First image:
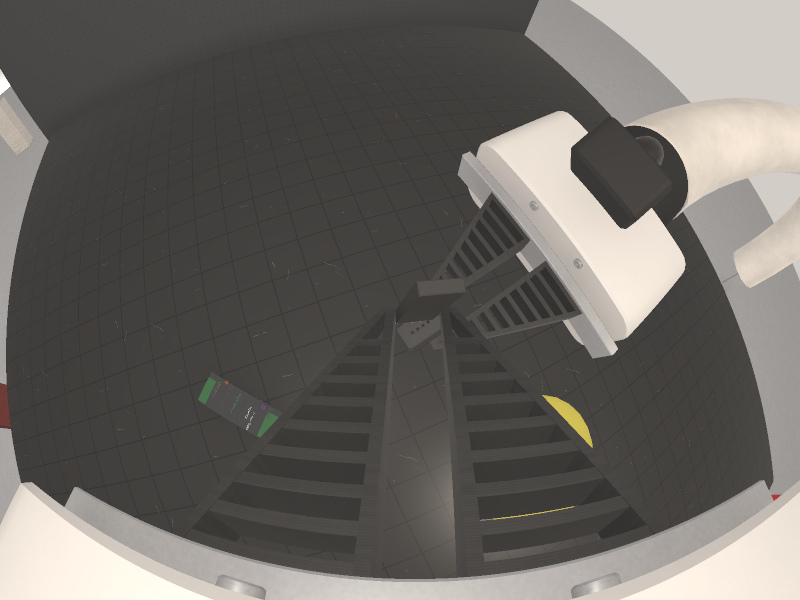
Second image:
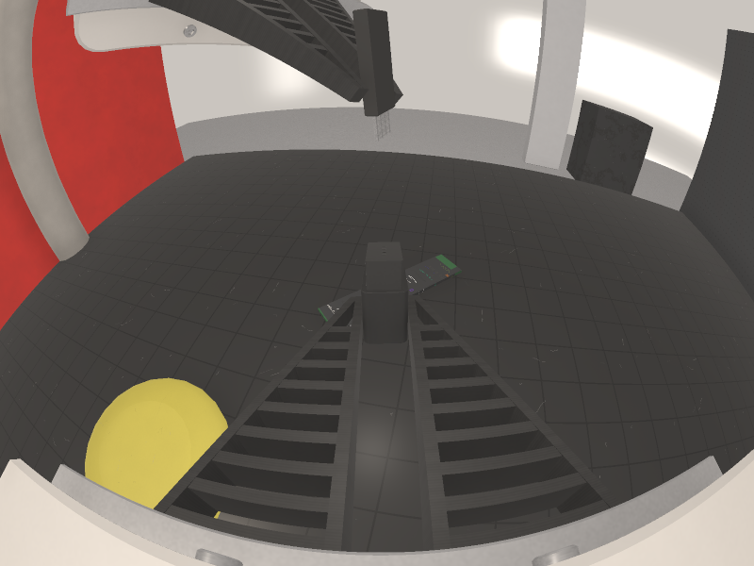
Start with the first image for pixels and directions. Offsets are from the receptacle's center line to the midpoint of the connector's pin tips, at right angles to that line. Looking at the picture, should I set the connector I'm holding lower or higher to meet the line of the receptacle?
higher
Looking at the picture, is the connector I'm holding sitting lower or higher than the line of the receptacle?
lower
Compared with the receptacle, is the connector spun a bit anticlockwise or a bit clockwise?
clockwise
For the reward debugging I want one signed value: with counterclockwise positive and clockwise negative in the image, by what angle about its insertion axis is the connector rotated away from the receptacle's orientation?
-25°
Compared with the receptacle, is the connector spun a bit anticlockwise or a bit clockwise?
clockwise
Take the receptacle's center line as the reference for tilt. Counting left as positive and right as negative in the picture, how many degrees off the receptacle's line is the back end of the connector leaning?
-19°
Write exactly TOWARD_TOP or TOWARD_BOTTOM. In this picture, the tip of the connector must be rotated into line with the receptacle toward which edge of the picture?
TOWARD_TOP
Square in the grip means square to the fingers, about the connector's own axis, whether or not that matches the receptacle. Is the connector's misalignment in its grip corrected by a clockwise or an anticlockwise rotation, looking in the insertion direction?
Clockwise
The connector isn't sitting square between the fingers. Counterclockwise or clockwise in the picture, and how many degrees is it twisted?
Counterclockwise, 9°
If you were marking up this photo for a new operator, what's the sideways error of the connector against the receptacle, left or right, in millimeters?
Left, 1.9 mm
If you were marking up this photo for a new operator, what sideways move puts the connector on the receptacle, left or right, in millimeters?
Right, 1.9 mm
